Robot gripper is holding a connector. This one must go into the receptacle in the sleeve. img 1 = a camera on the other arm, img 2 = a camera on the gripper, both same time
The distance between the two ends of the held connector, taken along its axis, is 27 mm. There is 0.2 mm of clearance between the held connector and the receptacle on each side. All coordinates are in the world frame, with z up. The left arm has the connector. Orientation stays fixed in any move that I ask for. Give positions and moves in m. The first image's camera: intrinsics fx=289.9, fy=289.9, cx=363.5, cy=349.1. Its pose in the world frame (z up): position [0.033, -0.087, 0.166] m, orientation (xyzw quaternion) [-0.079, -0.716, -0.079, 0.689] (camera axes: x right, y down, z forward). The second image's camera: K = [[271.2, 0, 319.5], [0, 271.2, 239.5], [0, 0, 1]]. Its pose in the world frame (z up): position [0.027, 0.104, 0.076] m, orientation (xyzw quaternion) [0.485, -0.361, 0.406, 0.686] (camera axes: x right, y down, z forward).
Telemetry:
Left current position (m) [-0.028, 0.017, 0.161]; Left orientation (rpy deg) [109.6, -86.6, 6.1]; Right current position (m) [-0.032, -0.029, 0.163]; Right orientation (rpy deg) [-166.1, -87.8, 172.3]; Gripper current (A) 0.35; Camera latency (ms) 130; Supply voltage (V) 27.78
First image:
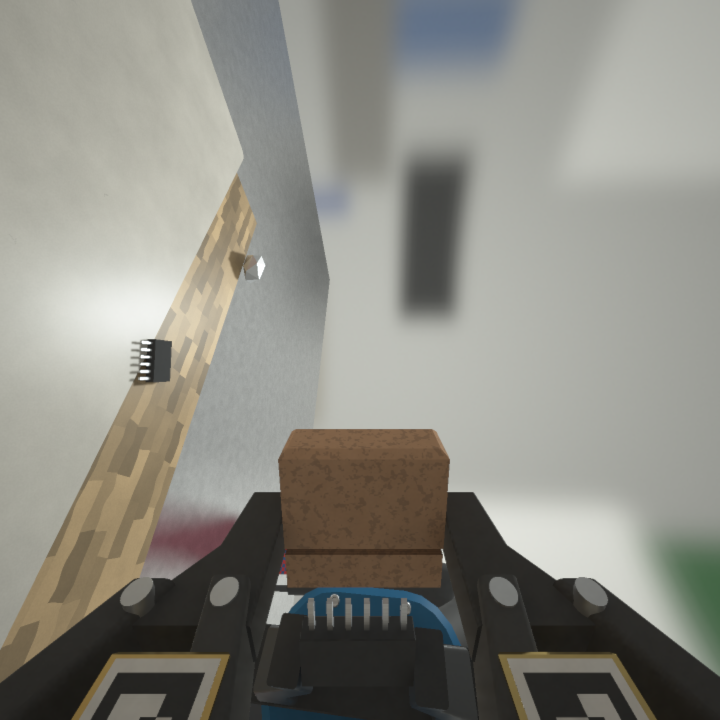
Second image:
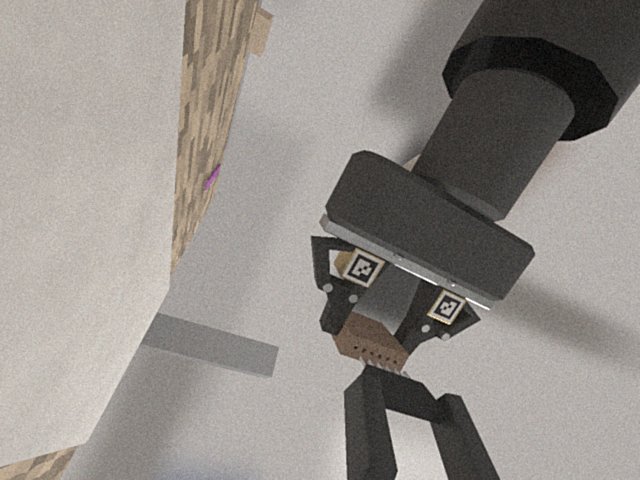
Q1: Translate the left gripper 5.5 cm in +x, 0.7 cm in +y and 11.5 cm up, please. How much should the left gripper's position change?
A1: [0.055, 0.007, 0.115]
